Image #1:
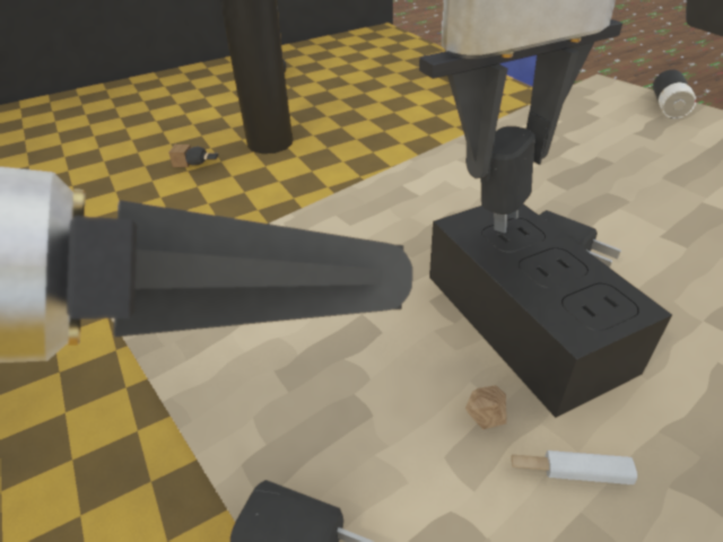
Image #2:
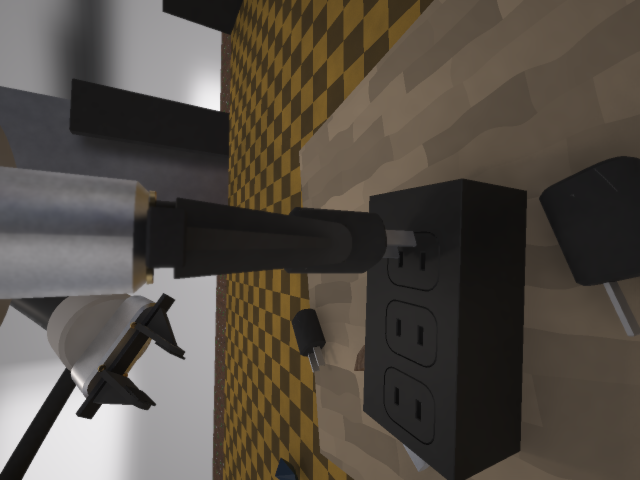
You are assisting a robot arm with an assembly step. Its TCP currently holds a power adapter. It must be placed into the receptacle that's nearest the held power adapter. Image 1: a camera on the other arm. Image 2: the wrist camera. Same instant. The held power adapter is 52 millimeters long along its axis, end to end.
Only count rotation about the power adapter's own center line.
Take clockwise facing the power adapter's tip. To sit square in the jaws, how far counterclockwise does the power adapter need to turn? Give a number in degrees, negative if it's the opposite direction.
25
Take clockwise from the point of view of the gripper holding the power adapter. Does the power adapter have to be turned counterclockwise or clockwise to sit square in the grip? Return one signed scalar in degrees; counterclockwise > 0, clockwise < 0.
-25
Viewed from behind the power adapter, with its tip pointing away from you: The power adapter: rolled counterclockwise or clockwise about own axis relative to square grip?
Counterclockwise
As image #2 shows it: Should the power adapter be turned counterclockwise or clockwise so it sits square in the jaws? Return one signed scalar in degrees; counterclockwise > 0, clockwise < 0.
-25
